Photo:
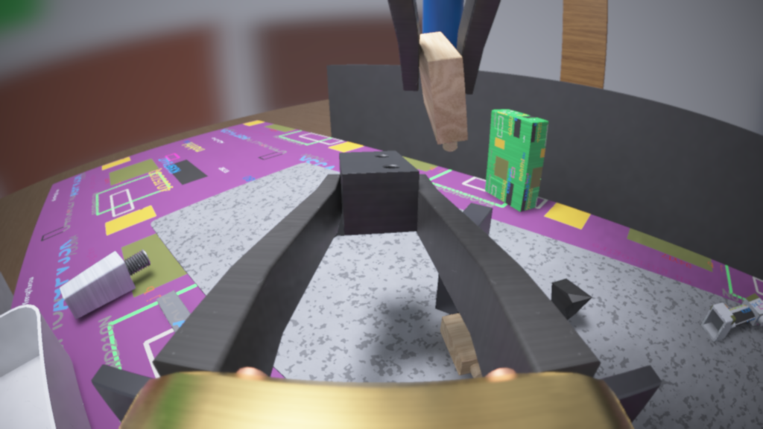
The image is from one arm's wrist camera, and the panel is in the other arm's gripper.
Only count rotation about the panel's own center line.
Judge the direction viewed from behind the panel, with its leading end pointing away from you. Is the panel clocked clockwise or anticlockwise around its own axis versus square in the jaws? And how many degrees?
anticlockwise, 8°

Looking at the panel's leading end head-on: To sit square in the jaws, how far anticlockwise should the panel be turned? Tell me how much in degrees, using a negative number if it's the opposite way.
8
